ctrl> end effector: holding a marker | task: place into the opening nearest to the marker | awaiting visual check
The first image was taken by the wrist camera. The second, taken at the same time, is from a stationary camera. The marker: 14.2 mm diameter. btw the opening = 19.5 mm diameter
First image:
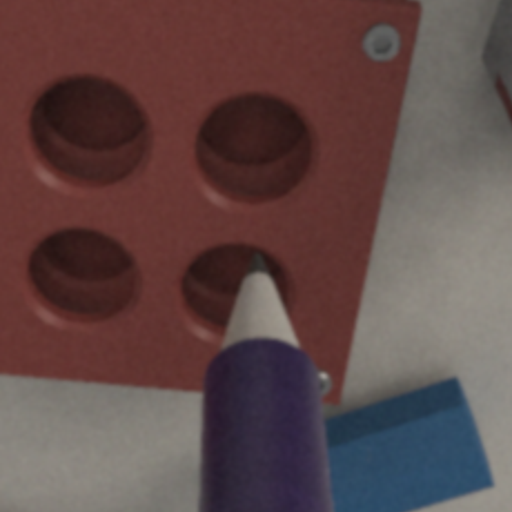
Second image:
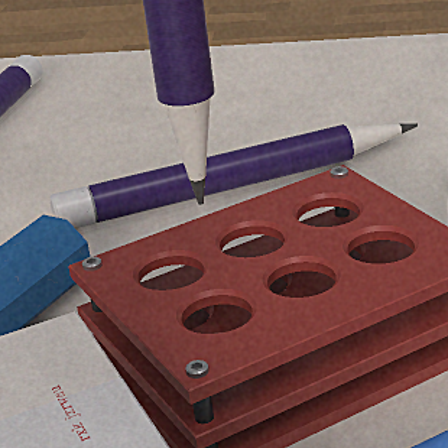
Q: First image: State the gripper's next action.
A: It's lined up and straight, so push it straight in.
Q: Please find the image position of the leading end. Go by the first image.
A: (256, 258)
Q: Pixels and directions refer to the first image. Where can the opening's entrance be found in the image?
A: (253, 154)
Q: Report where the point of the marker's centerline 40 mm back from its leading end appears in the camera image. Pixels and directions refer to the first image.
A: (262, 434)
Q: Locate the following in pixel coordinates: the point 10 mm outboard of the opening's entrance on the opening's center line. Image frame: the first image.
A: (254, 182)
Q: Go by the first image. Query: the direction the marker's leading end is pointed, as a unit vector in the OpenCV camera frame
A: [0.01, -0.59, 0.81]
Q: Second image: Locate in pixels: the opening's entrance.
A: (216, 310)
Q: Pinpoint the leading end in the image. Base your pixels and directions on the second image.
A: (200, 203)
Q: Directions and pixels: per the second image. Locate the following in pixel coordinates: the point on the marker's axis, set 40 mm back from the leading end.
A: (181, 58)
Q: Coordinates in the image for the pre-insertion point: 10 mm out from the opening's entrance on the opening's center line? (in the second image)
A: (212, 279)
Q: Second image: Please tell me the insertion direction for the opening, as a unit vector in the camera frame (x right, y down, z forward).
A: [0.10, 0.87, 0.48]
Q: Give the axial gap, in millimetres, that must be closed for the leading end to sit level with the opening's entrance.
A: 33 mm
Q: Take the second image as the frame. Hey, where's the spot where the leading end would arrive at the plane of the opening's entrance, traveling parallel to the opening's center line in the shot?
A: (215, 310)
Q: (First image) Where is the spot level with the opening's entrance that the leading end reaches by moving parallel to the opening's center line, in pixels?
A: (253, 157)
